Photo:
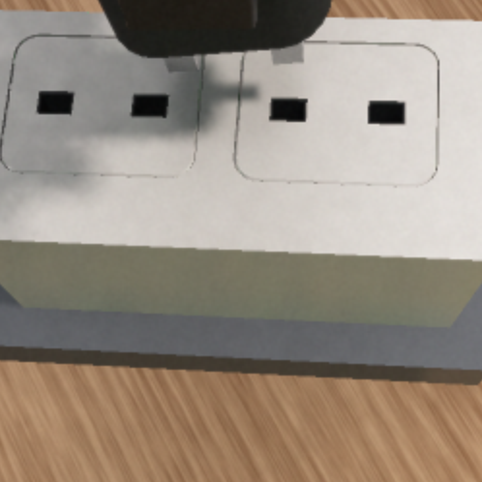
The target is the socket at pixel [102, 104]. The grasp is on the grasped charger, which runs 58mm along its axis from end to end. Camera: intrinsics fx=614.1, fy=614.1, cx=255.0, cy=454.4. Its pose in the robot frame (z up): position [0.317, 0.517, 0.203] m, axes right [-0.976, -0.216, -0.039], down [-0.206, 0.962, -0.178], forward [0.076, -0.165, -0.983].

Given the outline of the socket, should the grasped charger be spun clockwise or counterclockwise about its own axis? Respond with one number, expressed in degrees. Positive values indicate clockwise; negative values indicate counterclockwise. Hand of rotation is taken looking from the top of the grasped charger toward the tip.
2
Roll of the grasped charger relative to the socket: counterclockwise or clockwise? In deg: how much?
2° counterclockwise
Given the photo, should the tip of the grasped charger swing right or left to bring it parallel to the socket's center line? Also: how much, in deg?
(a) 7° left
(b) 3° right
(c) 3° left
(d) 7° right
a
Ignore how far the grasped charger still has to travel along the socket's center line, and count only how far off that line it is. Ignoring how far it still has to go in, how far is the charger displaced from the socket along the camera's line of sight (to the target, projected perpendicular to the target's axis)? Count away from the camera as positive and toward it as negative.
-8 mm
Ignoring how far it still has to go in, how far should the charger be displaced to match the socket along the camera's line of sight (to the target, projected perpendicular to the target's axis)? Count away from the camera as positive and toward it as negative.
+8 mm
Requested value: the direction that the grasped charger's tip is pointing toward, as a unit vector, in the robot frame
[-0.06, -0.17, -0.98]
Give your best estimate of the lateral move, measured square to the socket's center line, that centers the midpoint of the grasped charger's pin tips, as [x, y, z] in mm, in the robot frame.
[30.8, 6.4, 0.0]
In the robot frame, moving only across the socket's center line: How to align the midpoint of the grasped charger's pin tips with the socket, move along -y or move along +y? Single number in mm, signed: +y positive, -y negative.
6
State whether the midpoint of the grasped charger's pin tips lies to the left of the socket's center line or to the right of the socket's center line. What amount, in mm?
31 mm right
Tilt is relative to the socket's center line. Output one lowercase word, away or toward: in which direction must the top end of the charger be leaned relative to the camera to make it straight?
away
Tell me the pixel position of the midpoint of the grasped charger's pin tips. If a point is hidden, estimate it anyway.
(235, 59)
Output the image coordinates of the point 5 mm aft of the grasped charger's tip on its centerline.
(231, 43)
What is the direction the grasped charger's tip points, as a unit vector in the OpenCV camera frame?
[0.13, 0.02, 0.99]
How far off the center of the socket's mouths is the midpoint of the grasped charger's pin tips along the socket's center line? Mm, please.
12 mm
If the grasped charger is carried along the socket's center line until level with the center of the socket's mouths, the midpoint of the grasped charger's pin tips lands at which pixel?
(239, 101)
